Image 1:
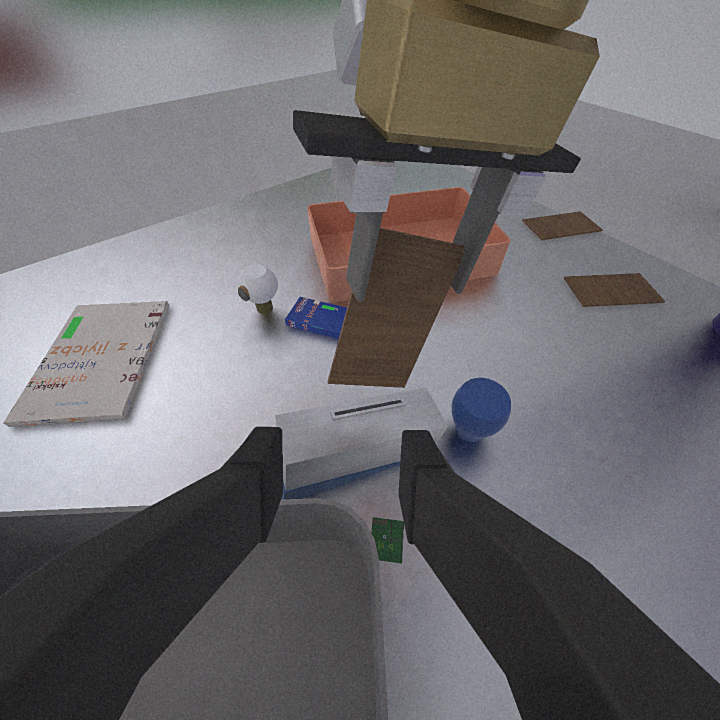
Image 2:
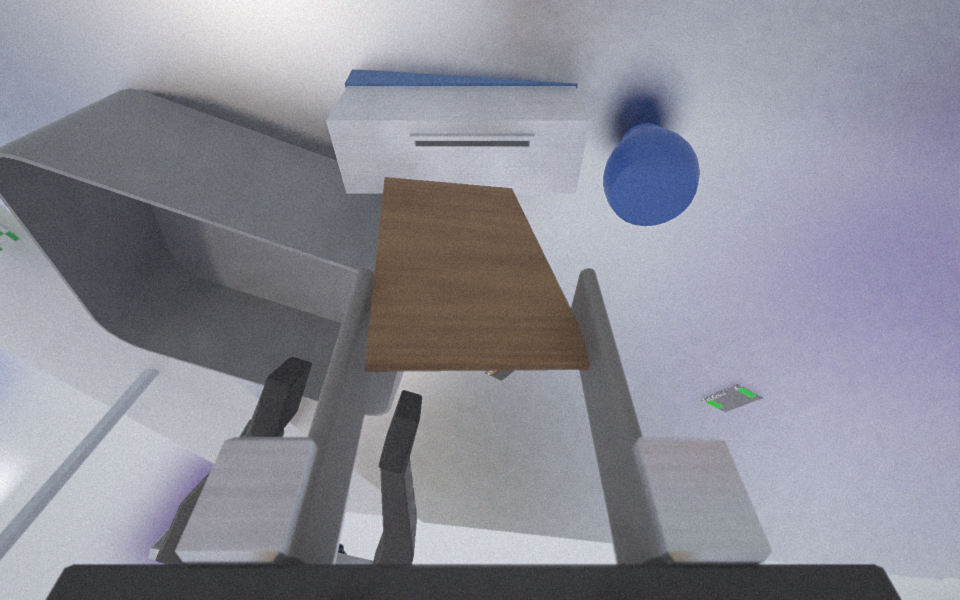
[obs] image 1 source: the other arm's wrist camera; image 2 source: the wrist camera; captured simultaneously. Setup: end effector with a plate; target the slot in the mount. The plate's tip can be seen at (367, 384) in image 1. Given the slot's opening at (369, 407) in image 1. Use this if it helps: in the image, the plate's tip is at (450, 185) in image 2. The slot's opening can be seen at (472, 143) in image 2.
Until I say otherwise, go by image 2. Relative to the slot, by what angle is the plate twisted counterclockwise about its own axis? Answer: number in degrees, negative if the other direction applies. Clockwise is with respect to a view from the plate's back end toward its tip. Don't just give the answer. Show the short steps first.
Across its tip, its midline runs from (384, 179) to (511, 190)
Matched to the slot, that would run from (385, 189) to (512, 181)
So it's rolled about 9° clockwise
Answer: -9
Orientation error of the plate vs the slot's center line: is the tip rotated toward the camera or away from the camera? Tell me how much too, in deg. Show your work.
Tip at (450, 185)
50 mm back along its center line: (464, 256)
If it were straight, that would be at (441, 275)
The difference has a component of 18.3 px toward the camera
At about 2.51 px/mm, that's 18.3 / 2.51 = 7.3 mm
Its back end leans asin(7.3 / 50) = 8° that way, so its tip points away from the camera
Answer: away, 8°
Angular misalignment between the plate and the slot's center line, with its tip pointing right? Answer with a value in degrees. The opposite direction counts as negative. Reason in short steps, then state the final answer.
Tip at (450, 185)
50 mm back along its center line: (464, 256)
If it were straight, that would be at (441, 275)
The difference has a component of 22.1 px right
At about 3.41 px/mm, that's 22.1 / 3.41 = 6.5 mm
Its back end leans asin(6.5 / 50) = 7° that way, so its tip points left
Answer: -7
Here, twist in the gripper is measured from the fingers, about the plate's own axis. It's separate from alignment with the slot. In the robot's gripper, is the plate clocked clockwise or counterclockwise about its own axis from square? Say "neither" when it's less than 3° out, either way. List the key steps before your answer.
Across its tip, its midline runs from (384, 179) to (511, 190)
Square in the fingers, that would run from (385, 189) to (512, 181)
So it's rolled about 9° clockwise
Answer: clockwise
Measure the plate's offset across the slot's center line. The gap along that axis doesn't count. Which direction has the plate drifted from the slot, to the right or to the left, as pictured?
It has drifted to the left.
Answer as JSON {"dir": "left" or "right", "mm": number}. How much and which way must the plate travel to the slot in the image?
{"dir": "right", "mm": 8.0}
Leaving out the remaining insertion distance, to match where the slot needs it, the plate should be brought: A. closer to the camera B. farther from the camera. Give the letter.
A
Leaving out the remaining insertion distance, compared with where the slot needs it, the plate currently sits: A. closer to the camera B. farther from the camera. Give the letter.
B
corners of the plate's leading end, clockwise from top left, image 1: (327, 381), (403, 385), (404, 388), (327, 384)
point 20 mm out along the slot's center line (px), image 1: (375, 389)
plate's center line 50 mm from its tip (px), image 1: (392, 315)
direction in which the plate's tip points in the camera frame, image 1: [-0.26, 0.76, 0.59]
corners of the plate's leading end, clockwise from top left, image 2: (384, 176), (511, 187), (510, 193), (384, 182)
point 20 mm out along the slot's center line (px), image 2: (471, 167)
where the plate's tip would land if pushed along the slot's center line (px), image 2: (453, 148)
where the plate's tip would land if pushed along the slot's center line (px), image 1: (359, 411)
